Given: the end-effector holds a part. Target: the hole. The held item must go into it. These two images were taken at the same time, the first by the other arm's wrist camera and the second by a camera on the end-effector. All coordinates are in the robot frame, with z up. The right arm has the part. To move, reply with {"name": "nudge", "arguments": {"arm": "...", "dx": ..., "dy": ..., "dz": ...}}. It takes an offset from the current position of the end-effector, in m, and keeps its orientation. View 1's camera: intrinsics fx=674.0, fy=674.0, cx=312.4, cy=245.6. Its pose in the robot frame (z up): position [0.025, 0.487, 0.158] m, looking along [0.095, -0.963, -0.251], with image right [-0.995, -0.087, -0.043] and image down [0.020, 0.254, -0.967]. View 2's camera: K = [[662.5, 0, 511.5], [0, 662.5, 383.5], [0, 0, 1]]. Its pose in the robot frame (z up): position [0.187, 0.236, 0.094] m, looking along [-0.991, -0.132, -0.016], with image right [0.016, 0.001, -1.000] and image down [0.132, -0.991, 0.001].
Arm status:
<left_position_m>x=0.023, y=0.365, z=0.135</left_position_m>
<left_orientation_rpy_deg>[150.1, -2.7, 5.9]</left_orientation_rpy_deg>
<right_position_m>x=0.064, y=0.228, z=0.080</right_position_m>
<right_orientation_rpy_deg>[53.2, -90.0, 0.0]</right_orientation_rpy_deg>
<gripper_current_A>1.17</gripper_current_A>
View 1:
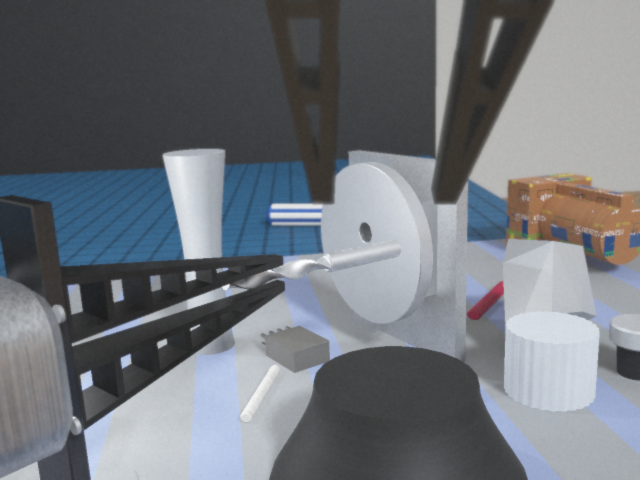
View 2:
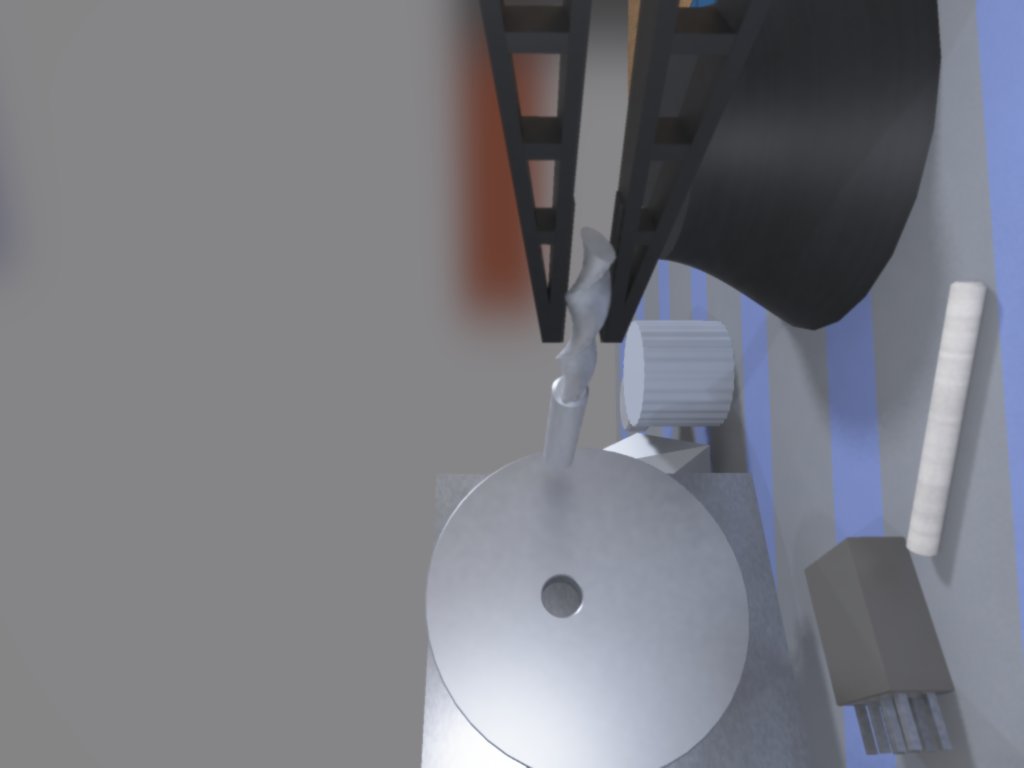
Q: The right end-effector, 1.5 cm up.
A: {"name": "nudge", "arguments": {"arm": "right", "dx": 0.000, "dy": 0.000, "dz": 0.015}}
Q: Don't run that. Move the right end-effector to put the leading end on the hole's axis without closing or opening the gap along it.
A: {"name": "nudge", "arguments": {"arm": "right", "dx": 0.021, "dy": -0.027, "dz": 0.000}}
